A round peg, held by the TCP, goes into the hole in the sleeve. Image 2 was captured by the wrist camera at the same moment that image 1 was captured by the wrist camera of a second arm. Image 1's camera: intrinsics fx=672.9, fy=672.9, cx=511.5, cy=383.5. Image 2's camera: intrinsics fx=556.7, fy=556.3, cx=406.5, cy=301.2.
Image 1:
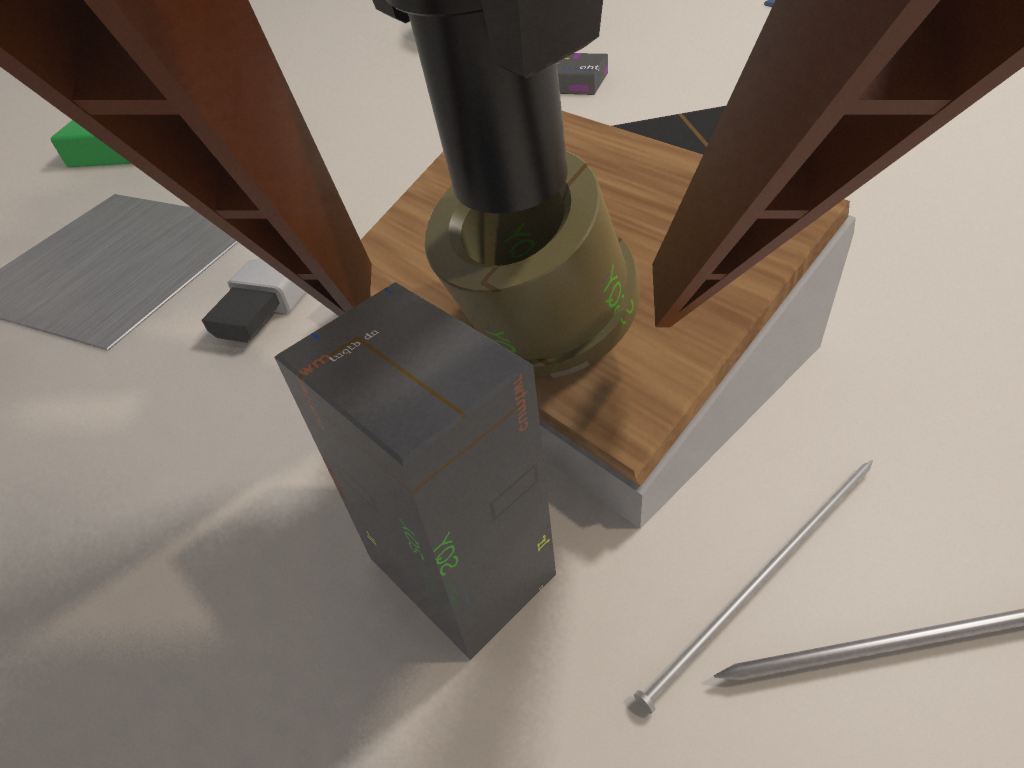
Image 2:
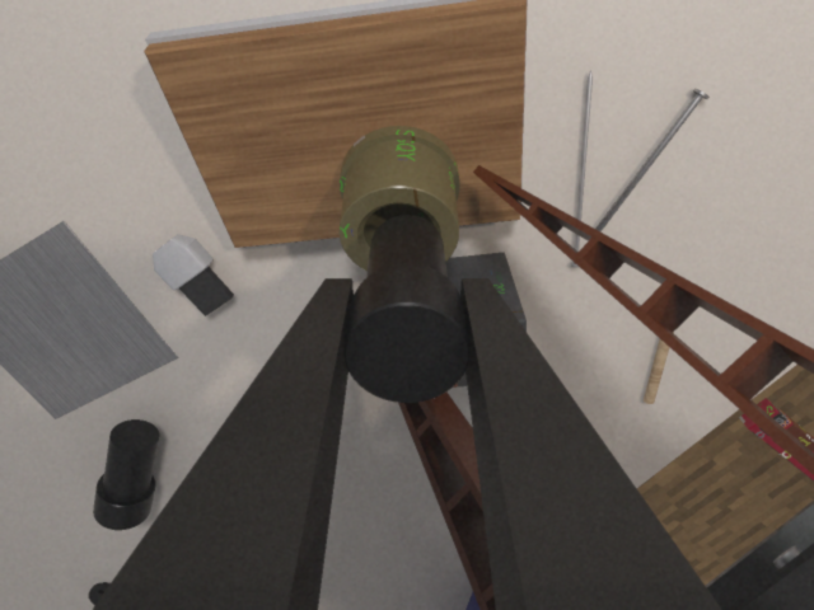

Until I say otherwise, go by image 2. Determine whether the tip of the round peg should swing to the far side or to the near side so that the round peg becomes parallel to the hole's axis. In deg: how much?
Near side, 15°

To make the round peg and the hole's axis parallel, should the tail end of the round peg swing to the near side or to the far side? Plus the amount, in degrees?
Far side, 15°

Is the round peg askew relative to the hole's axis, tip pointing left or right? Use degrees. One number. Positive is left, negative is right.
0

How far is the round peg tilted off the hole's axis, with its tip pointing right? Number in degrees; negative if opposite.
0

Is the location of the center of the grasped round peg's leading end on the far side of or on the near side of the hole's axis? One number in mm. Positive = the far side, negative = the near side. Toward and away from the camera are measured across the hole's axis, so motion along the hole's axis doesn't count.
-3.0

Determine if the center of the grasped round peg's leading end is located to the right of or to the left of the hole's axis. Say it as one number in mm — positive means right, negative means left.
+2.5

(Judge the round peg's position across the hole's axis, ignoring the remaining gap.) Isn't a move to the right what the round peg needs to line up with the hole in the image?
No
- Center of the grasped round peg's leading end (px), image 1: [509, 177]
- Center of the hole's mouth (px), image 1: [508, 214]
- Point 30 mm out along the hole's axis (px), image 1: [448, 99]
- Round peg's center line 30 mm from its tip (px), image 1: [481, 19]
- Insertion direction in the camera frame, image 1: [0.35, 0.47, 0.81]
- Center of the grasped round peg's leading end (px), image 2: [406, 249]
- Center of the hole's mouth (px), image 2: [399, 236]
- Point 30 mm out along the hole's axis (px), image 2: [398, 303]
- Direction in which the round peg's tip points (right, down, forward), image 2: [0.00, -0.53, 0.85]
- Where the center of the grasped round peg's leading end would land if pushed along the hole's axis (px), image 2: [406, 229]
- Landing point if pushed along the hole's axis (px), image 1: [525, 209]

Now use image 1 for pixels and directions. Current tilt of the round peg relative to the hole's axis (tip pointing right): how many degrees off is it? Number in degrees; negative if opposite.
-14
